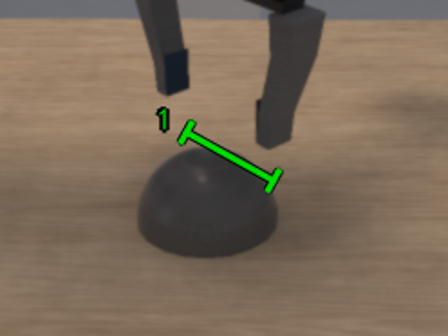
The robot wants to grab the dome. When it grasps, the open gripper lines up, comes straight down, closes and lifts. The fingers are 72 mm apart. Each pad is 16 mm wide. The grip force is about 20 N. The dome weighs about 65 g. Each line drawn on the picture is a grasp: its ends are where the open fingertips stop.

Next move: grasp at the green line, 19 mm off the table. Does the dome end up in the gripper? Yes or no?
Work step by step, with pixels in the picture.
Open fingertips: [186, 132] and [273, 180]
Way in: a finger hits the dome at [262, 177].
Answer: No
